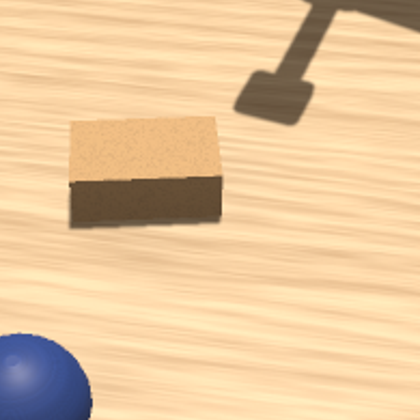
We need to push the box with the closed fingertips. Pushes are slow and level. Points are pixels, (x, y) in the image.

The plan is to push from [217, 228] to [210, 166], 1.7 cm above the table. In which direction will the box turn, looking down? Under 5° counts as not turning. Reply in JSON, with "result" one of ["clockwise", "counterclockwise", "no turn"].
{"result": "counterclockwise"}
